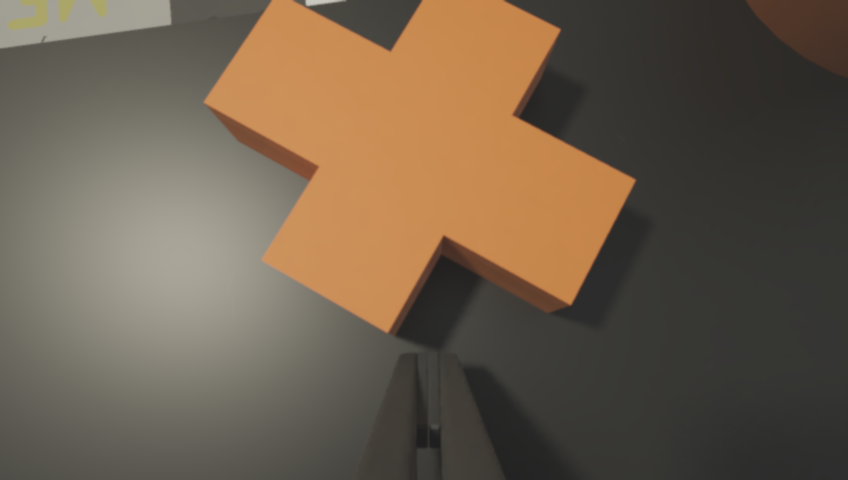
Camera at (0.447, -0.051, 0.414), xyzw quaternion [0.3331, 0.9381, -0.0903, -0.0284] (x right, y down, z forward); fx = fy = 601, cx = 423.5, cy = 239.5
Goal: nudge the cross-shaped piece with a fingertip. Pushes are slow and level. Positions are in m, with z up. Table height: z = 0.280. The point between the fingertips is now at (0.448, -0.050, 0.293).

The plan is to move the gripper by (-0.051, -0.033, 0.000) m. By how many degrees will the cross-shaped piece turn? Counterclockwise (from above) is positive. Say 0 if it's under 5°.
37

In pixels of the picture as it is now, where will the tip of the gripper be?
(515, 85)

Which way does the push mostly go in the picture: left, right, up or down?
up

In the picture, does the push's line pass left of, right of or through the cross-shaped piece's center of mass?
Right of it
